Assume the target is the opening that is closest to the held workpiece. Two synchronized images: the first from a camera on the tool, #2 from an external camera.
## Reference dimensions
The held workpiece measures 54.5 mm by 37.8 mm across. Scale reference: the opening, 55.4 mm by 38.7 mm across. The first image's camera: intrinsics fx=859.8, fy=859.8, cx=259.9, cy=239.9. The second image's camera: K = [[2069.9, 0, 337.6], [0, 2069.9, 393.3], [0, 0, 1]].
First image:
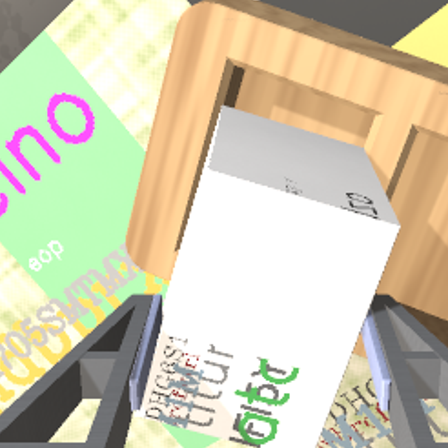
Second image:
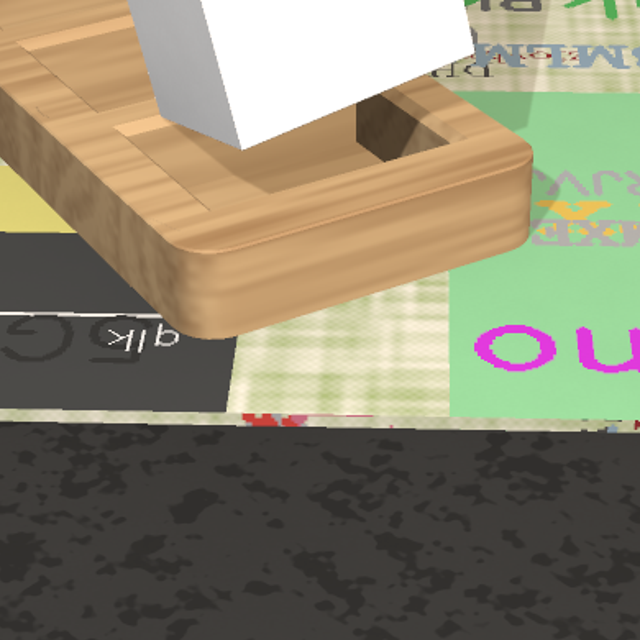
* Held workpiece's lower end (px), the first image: x=262, y=223
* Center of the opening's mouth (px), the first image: x=272, y=187
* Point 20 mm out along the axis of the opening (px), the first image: x=253, y=214
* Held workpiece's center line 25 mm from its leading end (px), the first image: x=262, y=257
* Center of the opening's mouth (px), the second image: x=289, y=132
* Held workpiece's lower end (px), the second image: x=315, y=86
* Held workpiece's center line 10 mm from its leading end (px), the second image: x=304, y=39
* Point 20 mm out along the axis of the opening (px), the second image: x=287, y=41
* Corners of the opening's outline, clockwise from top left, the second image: x=125, y=128, x=356, y=69, x=455, y=137, x=213, y=204
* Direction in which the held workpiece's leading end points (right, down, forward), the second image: [0.23, 0.87, 0.43]
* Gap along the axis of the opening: 8.1 mm
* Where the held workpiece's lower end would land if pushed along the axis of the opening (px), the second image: x=316, y=122
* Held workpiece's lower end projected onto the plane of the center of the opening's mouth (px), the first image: x=269, y=212
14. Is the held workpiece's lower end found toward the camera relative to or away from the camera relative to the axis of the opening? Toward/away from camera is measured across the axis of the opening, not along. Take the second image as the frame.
Away
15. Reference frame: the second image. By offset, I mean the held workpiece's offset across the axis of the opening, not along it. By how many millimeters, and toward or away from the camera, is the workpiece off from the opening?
4.7 mm away from the camera.
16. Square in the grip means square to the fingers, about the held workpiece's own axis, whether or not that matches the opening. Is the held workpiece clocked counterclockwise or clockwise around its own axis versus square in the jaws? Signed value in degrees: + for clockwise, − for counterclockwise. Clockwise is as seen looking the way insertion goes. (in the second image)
17
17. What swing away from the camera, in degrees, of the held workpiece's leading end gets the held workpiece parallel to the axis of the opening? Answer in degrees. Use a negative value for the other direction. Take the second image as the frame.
7
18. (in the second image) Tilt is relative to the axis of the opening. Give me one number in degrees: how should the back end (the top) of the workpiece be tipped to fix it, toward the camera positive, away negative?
+7°
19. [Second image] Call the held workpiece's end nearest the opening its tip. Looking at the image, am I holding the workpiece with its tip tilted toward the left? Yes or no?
No
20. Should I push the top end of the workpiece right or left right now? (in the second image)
Right
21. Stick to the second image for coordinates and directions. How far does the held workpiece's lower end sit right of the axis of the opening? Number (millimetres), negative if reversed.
5.6
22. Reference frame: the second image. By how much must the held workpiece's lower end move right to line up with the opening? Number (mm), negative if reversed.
-5.6
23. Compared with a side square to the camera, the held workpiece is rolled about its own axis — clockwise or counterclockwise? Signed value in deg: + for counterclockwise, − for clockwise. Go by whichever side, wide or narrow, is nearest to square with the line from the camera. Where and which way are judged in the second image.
25
